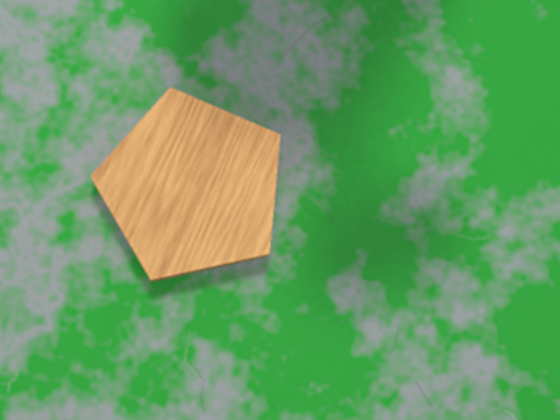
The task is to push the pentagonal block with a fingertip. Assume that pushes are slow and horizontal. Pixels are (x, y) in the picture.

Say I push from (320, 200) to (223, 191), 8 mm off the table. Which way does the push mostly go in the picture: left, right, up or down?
left

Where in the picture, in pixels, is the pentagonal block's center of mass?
(192, 188)

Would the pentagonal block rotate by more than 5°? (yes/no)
no
